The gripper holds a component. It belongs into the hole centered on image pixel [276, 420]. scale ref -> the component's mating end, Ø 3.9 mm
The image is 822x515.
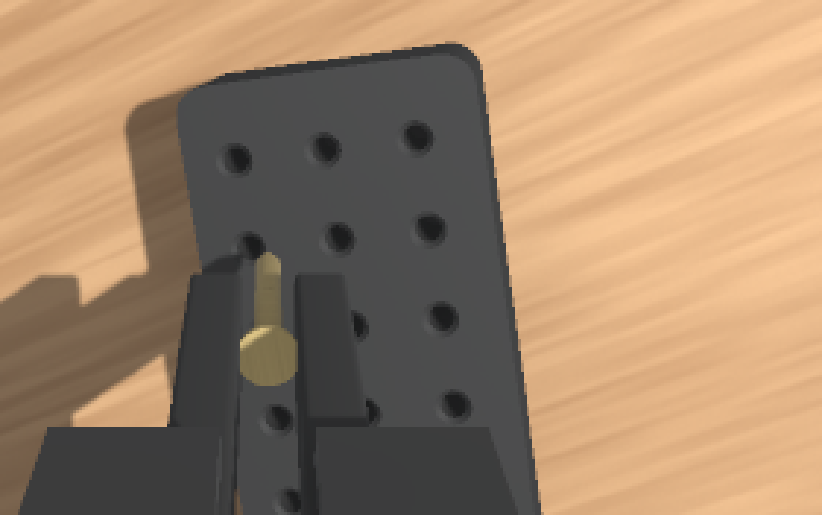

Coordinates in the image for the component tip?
[268, 252]
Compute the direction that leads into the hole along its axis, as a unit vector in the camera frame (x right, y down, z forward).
[0.21, -0.16, 0.96]
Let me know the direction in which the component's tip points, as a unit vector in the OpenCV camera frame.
[0.00, -0.26, 0.97]
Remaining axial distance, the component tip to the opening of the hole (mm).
6.2 mm
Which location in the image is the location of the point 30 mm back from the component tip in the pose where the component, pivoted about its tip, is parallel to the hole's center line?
[223, 306]
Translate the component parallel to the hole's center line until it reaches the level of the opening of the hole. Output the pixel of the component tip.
[275, 243]
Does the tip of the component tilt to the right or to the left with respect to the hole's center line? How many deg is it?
left, 12°
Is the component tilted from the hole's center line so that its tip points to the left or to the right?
left
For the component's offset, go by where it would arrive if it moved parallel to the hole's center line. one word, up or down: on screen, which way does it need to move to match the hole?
down
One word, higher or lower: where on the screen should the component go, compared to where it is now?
lower
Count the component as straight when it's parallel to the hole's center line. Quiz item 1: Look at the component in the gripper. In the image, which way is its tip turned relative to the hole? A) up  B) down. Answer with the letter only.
A
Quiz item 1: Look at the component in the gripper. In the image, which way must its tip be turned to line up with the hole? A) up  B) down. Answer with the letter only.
B
